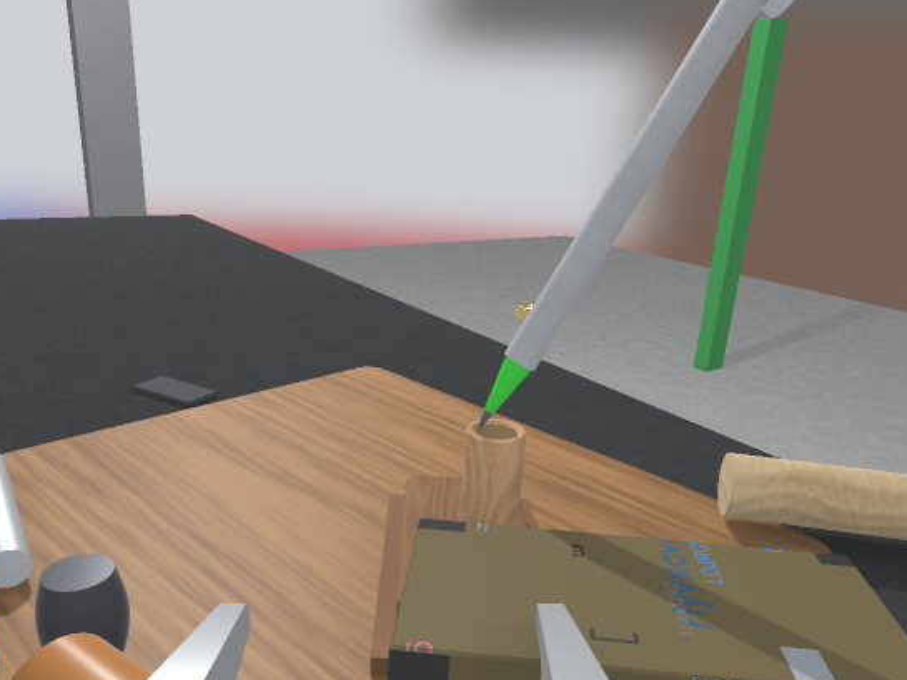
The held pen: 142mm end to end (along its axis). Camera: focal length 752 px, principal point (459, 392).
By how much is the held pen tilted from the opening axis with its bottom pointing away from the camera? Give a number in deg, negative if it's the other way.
-9.0
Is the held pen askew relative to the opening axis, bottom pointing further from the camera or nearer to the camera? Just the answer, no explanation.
nearer
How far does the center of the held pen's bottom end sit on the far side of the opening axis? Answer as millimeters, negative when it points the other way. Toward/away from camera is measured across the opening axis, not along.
-4.0
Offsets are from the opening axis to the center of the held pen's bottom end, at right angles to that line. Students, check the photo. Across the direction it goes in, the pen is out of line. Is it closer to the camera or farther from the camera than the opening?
Closer
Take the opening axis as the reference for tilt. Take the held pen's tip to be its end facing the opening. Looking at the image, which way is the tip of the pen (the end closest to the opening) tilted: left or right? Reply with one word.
left
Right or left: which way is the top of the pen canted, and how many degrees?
Right, 26.6 degrees
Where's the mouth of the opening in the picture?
(496, 429)
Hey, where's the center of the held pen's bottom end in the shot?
(479, 427)
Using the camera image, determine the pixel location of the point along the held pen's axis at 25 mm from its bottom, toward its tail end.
(529, 345)
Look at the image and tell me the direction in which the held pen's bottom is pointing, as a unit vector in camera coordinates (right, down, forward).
[-0.51, 0.84, 0.19]
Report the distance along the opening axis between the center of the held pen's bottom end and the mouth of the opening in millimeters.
2.0 mm
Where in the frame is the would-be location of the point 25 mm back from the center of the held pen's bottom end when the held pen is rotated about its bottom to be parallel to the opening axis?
(486, 335)
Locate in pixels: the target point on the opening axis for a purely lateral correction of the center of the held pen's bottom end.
(497, 422)
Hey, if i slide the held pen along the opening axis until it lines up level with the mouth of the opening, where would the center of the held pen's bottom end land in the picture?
(478, 434)
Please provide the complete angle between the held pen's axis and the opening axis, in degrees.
27.9 degrees
